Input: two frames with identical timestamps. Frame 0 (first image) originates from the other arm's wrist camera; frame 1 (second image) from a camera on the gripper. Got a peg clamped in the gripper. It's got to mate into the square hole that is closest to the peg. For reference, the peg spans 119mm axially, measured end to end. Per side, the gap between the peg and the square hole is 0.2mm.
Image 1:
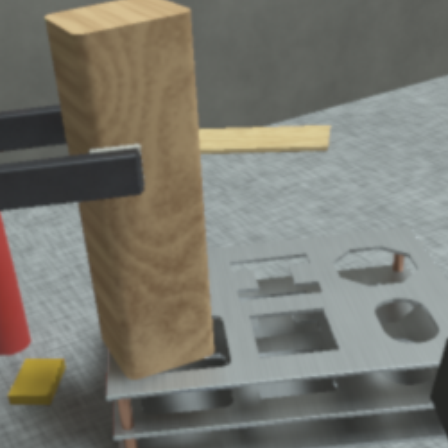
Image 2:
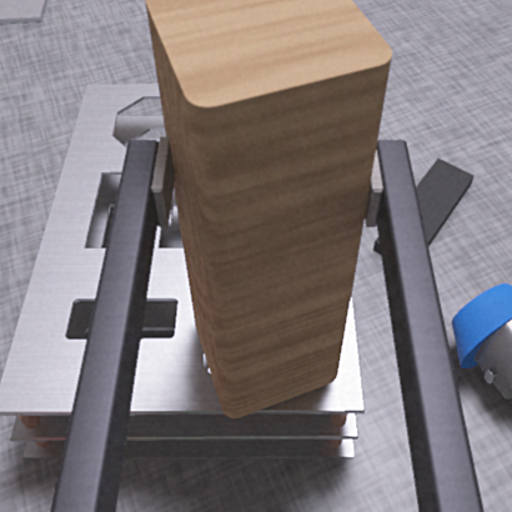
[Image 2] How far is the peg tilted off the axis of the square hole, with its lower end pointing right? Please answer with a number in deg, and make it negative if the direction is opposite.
0.0
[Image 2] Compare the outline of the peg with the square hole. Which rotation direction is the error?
Counterclockwise
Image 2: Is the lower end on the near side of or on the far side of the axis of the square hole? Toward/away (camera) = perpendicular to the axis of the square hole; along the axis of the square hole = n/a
Near side
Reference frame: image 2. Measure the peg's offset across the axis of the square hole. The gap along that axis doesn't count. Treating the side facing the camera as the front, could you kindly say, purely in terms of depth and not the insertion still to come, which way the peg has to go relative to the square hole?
Toward the back
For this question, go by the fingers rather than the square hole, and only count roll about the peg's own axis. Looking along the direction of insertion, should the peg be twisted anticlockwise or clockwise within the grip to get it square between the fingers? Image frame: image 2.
clockwise
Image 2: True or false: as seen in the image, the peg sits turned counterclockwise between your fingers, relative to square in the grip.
True
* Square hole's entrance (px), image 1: (181, 343)
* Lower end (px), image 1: (156, 344)
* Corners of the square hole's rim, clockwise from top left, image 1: (134, 323), (222, 314), (232, 366), (135, 376)
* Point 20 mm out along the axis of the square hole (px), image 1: (176, 300)
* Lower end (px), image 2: (264, 344)
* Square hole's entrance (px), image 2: (263, 317)
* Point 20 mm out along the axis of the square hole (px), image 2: (262, 283)
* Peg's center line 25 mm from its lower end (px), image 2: (263, 301)
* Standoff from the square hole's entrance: 0.13 cm
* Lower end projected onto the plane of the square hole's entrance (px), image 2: (264, 346)
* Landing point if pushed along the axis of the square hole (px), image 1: (156, 346)
